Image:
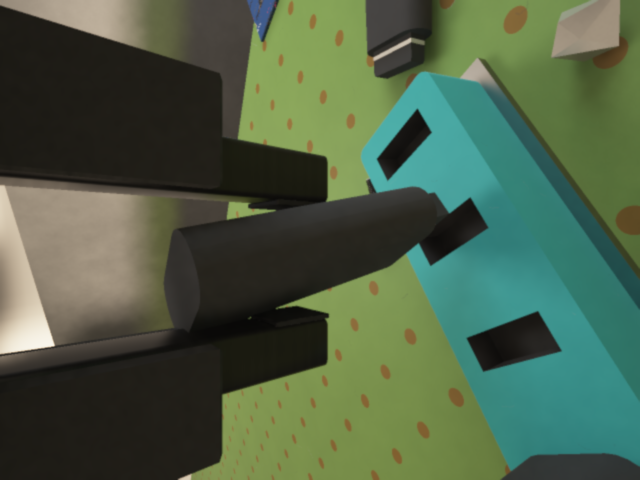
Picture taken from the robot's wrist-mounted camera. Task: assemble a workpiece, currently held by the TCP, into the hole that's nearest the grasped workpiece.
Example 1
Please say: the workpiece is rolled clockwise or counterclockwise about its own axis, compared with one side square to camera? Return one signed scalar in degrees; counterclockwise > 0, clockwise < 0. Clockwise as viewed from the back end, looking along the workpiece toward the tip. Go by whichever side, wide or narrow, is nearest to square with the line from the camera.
20.7

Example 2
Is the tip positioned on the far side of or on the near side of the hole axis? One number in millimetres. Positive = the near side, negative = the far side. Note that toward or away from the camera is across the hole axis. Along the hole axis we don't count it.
-3

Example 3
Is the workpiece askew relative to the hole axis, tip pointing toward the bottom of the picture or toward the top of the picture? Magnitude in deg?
5.8 degrees up

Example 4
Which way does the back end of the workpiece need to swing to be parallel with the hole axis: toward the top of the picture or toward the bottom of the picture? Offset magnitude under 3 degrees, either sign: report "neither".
up

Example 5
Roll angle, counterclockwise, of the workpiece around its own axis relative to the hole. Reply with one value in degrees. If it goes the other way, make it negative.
1.4

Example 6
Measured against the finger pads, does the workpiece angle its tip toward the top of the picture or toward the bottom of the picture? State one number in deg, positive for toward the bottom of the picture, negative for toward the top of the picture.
-11.9

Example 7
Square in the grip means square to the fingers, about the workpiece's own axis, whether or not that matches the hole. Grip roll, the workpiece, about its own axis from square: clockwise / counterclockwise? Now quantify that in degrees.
31.2 degrees counterclockwise

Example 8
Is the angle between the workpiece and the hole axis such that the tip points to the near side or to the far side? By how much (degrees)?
3.3 degrees to the far side

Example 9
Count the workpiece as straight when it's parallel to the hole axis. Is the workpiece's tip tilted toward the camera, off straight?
No.

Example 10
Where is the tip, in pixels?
(419, 223)

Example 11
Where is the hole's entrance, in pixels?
(448, 234)

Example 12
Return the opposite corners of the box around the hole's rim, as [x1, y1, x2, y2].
[416, 196, 488, 266]

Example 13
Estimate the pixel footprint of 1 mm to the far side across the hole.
2.2

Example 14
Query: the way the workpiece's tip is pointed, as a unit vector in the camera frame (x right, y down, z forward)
[0.80, -0.21, 0.56]

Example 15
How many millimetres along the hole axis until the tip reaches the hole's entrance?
12 mm

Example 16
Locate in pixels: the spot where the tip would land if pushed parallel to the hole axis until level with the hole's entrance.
(441, 220)

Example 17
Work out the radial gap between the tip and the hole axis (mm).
6
